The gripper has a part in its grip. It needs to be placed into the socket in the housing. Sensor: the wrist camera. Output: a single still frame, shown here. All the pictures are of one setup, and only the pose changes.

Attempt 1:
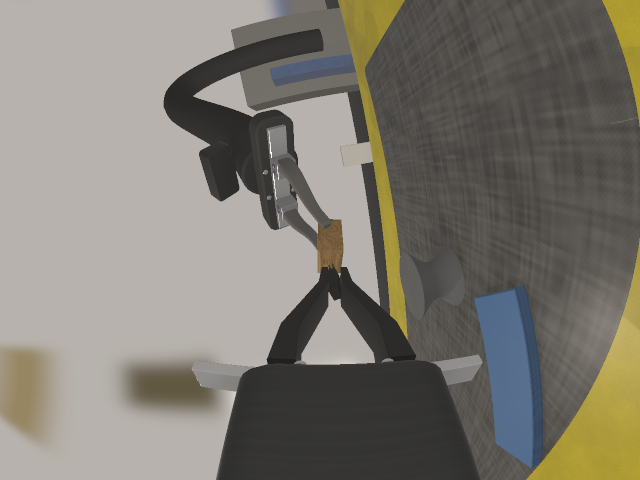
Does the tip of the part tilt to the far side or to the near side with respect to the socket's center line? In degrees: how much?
far side, 19 deg
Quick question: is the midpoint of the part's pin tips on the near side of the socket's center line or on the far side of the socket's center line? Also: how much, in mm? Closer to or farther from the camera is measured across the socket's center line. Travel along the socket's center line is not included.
near side, 8.9 mm
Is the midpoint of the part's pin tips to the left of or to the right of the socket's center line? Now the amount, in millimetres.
right, 4.7 mm
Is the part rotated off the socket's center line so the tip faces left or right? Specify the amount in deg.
left, 3 deg

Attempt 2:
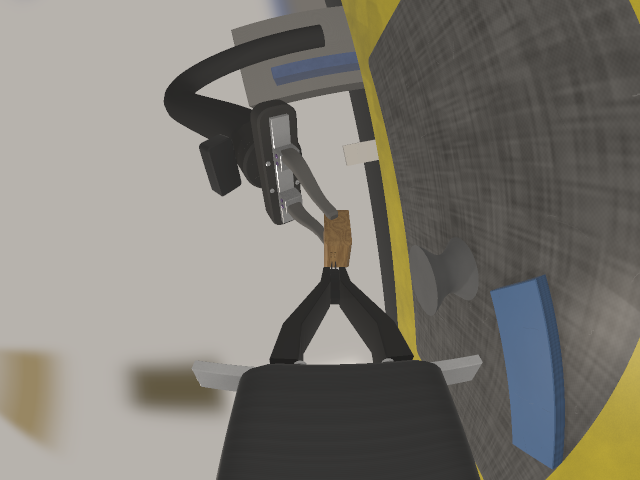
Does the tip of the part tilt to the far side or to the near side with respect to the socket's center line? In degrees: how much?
0 deg
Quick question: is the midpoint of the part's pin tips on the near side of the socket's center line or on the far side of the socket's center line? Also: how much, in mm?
0.0 mm
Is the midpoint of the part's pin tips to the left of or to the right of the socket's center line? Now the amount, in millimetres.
0.0 mm
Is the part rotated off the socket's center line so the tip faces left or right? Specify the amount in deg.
0 deg

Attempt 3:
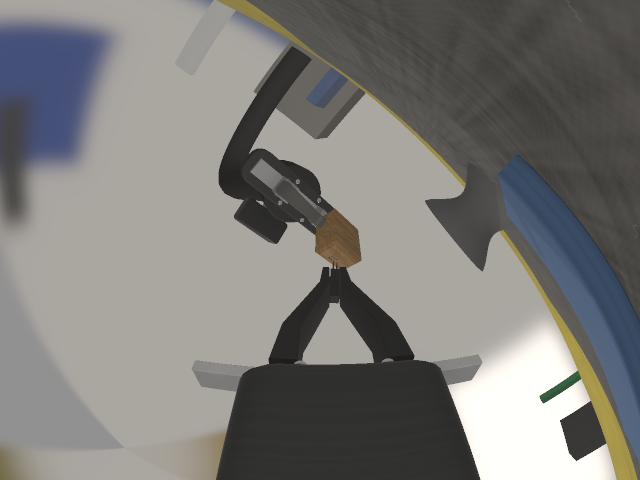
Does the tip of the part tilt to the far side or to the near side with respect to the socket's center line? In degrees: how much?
far side, 5 deg
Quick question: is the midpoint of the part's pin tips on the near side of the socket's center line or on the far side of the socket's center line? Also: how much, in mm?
far side, 1.5 mm
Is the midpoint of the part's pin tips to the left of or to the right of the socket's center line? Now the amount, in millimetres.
right, 1.3 mm
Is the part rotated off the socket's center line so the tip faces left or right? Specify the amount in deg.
right, 2 deg

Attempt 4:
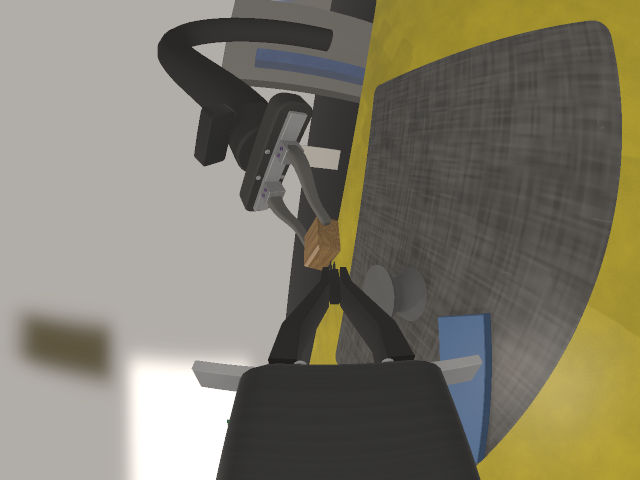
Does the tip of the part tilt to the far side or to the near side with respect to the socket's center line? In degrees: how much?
near side, 1 deg
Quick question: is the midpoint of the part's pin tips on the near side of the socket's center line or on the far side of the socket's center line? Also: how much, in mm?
near side, 15.0 mm
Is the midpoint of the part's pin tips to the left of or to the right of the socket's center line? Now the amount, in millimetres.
right, 9.0 mm
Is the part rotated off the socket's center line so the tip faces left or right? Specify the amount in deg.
left, 2 deg

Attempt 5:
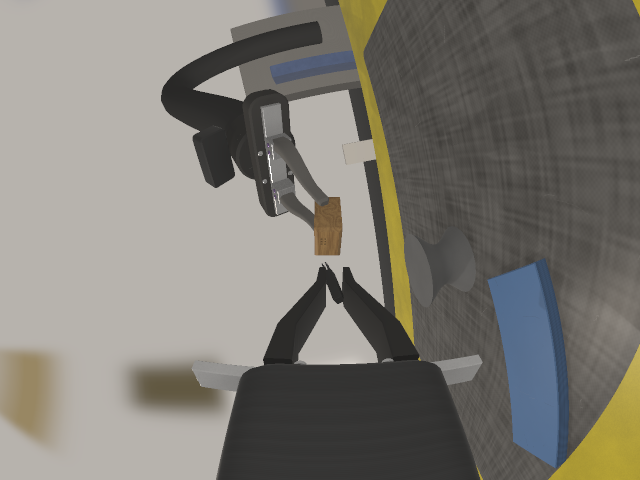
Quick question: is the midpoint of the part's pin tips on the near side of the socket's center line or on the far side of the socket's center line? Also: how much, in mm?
far side, 10.2 mm
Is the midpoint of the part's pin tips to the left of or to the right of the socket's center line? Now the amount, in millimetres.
right, 1.0 mm
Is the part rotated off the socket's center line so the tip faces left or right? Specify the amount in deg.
left, 18 deg
